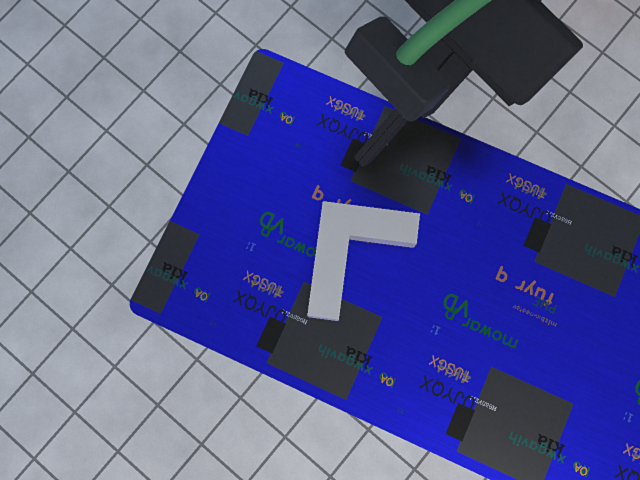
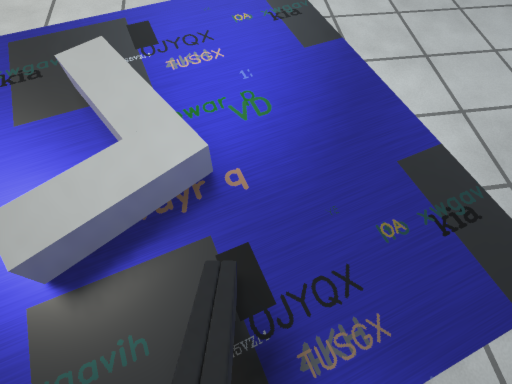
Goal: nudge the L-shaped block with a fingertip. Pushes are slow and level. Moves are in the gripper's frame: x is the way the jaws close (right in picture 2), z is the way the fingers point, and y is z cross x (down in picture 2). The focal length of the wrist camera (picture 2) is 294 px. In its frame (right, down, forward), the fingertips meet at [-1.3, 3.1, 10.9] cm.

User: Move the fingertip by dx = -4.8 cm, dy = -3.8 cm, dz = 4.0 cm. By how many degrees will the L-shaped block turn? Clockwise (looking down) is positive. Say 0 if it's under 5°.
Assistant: 0

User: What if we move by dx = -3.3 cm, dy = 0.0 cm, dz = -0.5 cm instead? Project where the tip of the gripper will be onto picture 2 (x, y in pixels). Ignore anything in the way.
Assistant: [128, 282]
